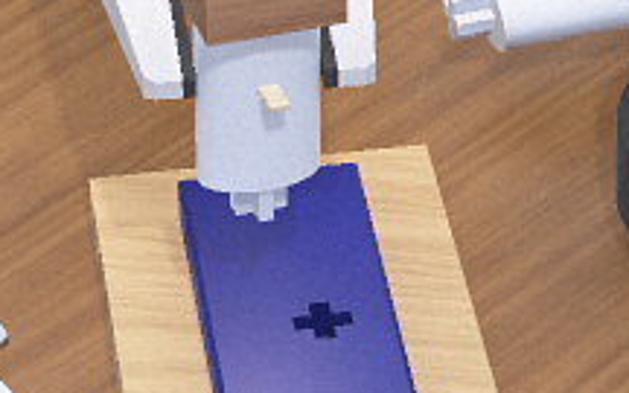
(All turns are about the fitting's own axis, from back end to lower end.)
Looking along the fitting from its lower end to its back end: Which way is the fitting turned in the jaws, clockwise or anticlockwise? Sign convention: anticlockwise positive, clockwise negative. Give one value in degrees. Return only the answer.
-11
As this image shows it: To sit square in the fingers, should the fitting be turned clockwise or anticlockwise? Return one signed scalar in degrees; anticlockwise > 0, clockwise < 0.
-11
